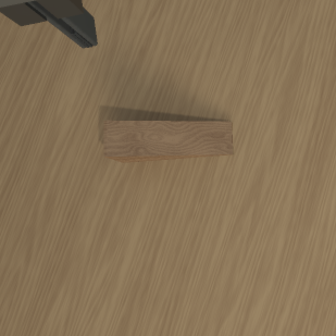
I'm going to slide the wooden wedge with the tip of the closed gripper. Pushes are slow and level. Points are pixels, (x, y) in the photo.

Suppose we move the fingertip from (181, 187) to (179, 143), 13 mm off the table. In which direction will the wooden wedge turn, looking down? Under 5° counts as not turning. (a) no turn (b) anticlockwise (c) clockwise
b
